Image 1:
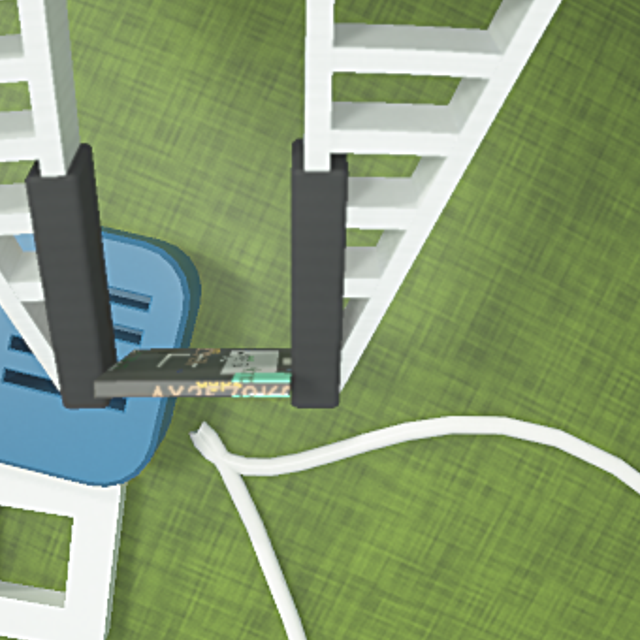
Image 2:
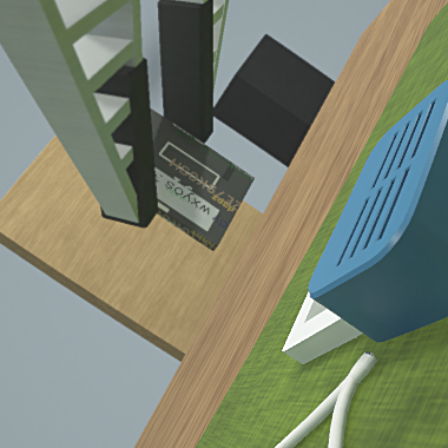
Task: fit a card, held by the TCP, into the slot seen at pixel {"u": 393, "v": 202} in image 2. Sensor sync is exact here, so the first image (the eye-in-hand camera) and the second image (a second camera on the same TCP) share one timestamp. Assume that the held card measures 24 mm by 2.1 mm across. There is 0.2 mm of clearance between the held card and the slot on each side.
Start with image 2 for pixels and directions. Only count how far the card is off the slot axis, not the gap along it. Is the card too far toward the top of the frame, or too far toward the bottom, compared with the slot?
Too far toward the bottom
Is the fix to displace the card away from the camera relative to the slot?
Yes
